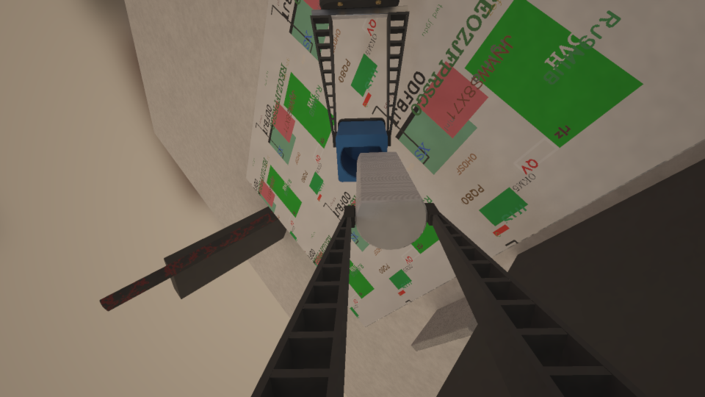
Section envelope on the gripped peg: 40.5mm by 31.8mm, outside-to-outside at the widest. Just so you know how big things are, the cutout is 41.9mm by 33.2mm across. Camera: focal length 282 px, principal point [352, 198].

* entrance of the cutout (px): [362, 159]
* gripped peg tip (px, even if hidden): [378, 164]
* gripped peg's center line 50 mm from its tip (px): [382, 180]
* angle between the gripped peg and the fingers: 0.0 degrees
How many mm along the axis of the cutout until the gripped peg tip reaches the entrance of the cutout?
Can't tell exactly at this size: probably 0 to 21 mm. A closer look would help.
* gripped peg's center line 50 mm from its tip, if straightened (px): [381, 188]
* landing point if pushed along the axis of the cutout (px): [377, 160]
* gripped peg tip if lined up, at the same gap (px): [362, 162]
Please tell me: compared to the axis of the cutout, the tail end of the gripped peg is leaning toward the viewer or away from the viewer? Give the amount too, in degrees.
toward, 8.1 degrees
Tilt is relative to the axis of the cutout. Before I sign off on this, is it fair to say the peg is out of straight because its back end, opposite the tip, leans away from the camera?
No
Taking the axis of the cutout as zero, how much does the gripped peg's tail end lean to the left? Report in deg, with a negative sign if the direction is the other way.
-0.9
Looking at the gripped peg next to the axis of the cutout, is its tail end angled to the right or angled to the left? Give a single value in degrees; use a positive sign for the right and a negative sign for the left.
0.9
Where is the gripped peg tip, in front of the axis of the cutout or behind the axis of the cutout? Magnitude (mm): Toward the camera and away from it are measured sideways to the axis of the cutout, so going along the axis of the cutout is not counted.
behind, 2.5 mm
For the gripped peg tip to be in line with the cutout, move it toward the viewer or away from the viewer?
toward
